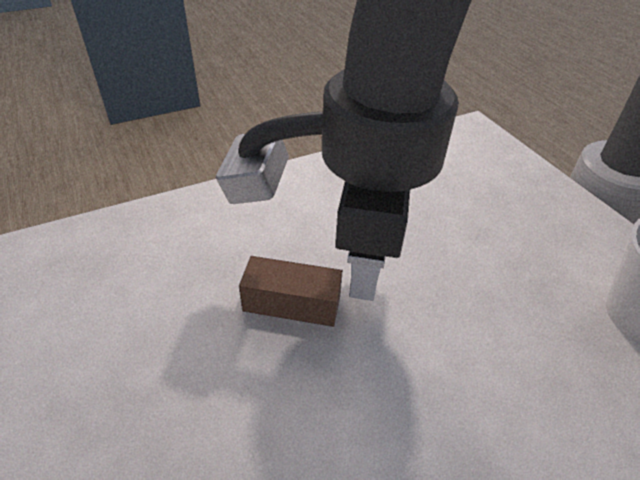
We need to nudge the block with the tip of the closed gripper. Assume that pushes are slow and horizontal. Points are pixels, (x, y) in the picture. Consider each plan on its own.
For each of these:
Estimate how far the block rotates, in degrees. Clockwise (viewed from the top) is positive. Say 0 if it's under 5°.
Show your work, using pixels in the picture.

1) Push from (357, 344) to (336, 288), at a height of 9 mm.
Center of mass: (291, 290)
Looking along the push, its line passes 38 mm right of the center of mass.
Pushing on the right turns it counterclockwise.
Answer: -28

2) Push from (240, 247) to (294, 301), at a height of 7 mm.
Center of mass: (291, 290)
The line of the push goes through the center of mass.
The fingertip meets that side 51° from head-on, so it slides along it, and the force ends up right of the center of mass.
That turns it counterclockwise.
Answer: -22

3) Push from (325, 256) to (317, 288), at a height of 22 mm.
Center of mass: (291, 290)
Looking along the push, its line passes 20 mm left of the center of mass.
Pushing on the left turns it clockwise.
Answer: 31

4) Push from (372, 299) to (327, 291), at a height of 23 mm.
Center of mass: (291, 290)
The line of the push goes through the center of mass.
That leaves almost no lever to turn it.
Answer: 0

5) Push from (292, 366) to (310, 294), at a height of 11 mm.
Center of mass: (291, 290)
Looking along the push, its line passes 15 mm right of the center of mass.
Pushing on the right turns it counterclockwise.
Answer: -37

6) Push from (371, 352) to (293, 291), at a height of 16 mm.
Center of mass: (291, 290)
Looking along the push, its line passes 1 mm right of the center of mass.
The fingertip meets that side 57° from head-on, so it slides along it, and the force ends up right of the center of mass.
That turns it counterclockwise.
Answer: -26
